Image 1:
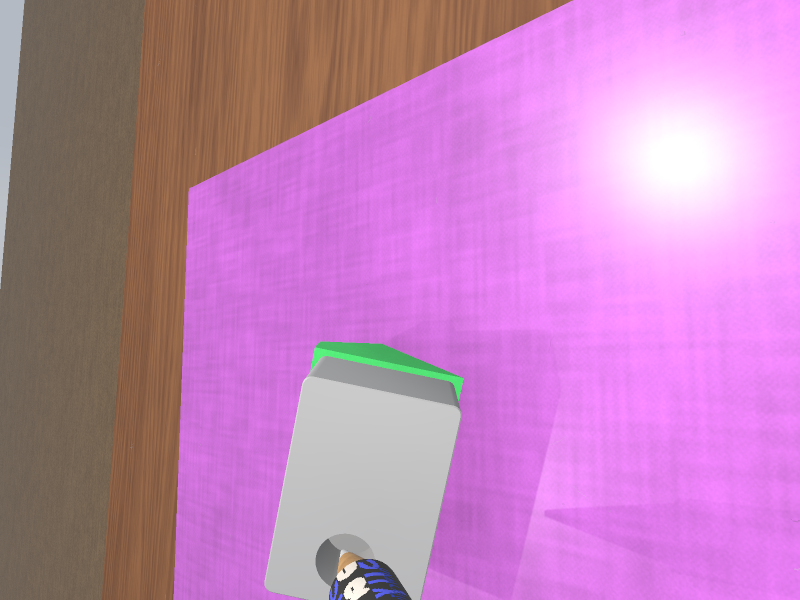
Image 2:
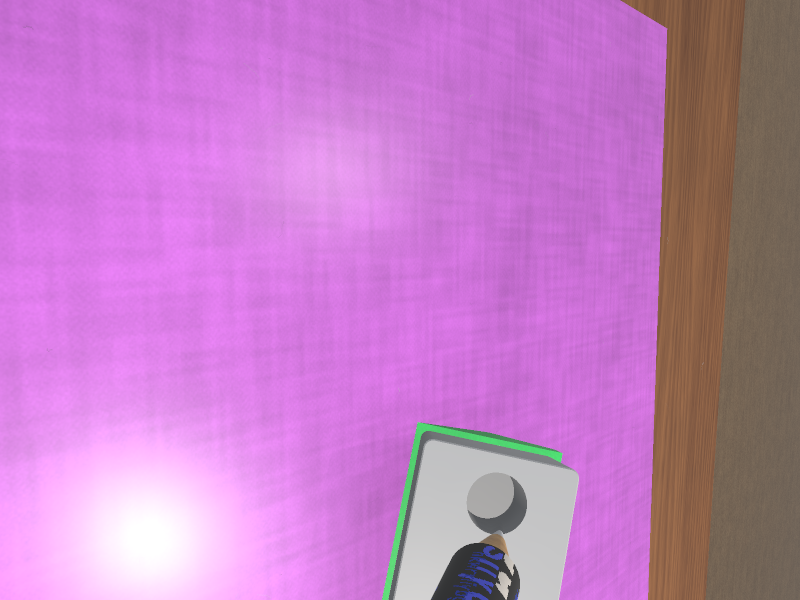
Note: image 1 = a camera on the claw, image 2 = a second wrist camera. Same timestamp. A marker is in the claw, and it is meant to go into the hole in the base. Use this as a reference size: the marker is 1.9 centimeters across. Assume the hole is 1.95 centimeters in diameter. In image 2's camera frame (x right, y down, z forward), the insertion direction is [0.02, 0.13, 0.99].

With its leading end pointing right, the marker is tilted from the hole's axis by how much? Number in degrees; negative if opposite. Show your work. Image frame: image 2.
Leading end at (499, 533)
30 mm back along its center line: (484, 576)
If it were straight, that would be at (517, 561)
The difference has a component of 32.6 px left
At about 3.83 px/mm, that's 32.6 / 3.83 = 8.5 mm
Its tail end leans asin(8.5 / 30) = 16° that way, so its leading end points right
Final answer: +16
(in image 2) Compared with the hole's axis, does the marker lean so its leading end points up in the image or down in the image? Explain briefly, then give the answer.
Leading end at (499, 533)
30 mm back along its center line: (484, 576)
If it were straight, that would be at (517, 561)
The difference has a component of 16.6 px down in the image
At about 3.99 px/mm, that's 16.6 / 3.99 = 4.2 mm
Its tail end leans asin(4.2 / 30) = 8° that way, so its leading end points up in the image
Final answer: Up
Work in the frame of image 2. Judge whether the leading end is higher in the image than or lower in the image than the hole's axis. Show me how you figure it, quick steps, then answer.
Leading end at (499, 533), hole at (496, 503)
Gap along the axis ≈ 7.6 mm
Pushed straight in, it lands at (496, 527)
Its miss has a component of 24.0 px down in the image
Scale that way ≈ 3.21 px/mm
Offset = 24.0 / 3.21 = 7.5 mm
Final answer: Lower
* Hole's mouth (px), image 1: (345, 562)
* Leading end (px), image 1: (343, 552)
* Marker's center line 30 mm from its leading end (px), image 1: (363, 592)
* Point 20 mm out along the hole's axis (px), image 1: (337, 598)
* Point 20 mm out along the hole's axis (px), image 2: (507, 517)
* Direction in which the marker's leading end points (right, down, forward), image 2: [0.30, -0.02, 0.95]
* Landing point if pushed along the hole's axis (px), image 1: (346, 540)
